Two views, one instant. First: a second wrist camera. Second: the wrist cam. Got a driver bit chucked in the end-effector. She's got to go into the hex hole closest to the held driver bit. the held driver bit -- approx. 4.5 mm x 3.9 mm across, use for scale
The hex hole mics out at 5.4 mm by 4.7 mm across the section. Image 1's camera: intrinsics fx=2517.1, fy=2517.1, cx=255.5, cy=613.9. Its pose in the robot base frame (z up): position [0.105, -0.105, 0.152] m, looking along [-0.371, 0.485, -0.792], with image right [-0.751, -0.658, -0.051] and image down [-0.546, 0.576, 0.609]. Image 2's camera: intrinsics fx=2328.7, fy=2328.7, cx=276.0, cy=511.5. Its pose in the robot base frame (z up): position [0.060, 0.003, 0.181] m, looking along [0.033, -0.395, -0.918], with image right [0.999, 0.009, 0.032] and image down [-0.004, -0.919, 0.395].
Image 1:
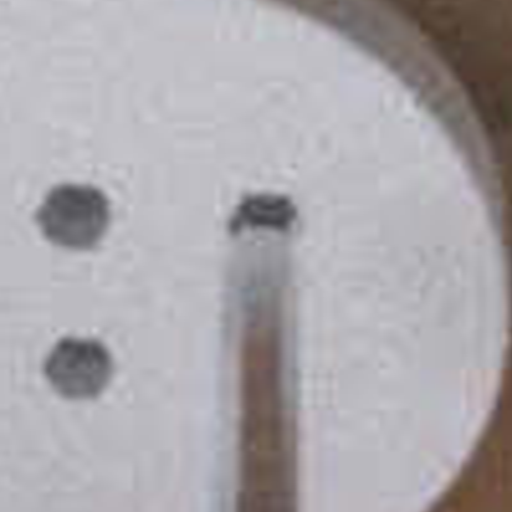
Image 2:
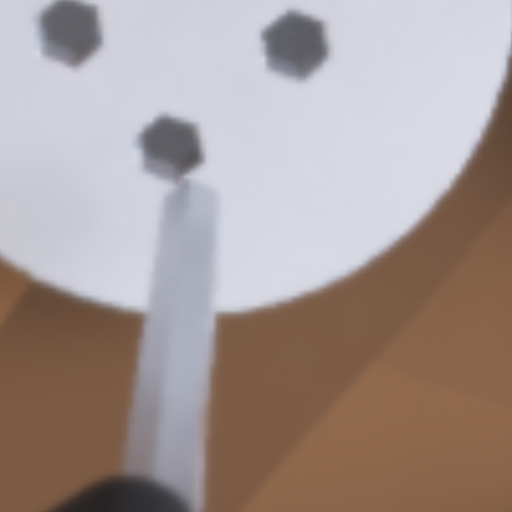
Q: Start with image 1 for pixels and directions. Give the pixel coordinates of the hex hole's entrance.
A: (267, 228)
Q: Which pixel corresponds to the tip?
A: (261, 254)
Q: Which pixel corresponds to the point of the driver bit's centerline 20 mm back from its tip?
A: (257, 438)
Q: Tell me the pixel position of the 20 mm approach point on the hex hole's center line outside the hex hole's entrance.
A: (250, 397)
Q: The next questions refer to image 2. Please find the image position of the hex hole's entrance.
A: (168, 149)
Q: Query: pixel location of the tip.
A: (192, 207)
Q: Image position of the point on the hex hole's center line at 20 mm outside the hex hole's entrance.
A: (165, 224)
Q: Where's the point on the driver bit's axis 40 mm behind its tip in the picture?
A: (169, 416)
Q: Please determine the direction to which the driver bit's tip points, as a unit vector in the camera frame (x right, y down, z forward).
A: [0.00, -0.41, 0.91]
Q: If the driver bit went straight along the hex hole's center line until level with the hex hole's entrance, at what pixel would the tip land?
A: (193, 176)
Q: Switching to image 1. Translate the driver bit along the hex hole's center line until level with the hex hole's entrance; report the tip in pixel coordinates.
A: (268, 189)
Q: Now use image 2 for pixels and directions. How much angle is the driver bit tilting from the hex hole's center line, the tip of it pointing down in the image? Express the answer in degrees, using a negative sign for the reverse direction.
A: -1
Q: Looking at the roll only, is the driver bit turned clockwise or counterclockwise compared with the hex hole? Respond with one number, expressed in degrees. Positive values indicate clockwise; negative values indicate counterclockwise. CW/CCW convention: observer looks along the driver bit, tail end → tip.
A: 4
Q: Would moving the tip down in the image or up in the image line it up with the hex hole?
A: up
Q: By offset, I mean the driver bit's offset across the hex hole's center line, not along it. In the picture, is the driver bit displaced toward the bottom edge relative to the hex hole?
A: Yes
